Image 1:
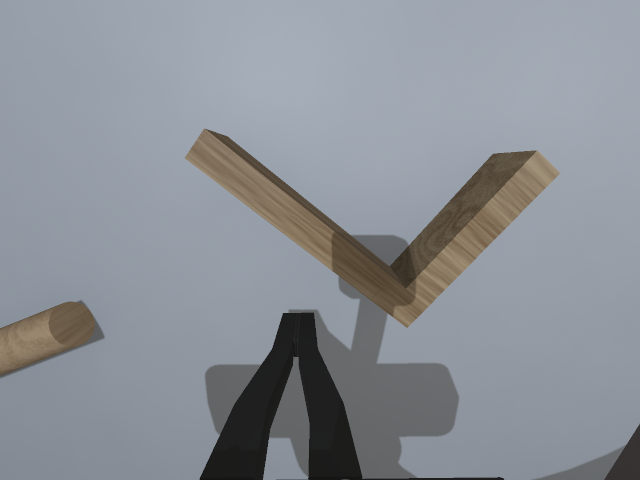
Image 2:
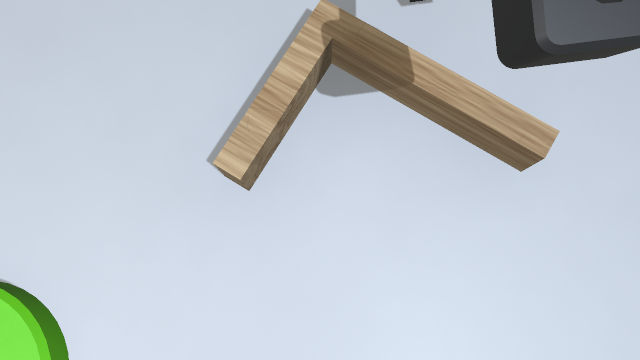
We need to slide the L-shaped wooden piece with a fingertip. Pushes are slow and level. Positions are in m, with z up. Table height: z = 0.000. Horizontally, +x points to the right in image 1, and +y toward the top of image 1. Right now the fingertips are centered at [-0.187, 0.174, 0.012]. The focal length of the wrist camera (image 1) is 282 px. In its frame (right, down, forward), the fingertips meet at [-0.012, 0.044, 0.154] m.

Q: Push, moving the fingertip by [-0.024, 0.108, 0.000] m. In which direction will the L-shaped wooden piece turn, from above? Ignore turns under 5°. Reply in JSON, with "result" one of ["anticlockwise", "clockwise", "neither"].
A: {"result": "clockwise"}
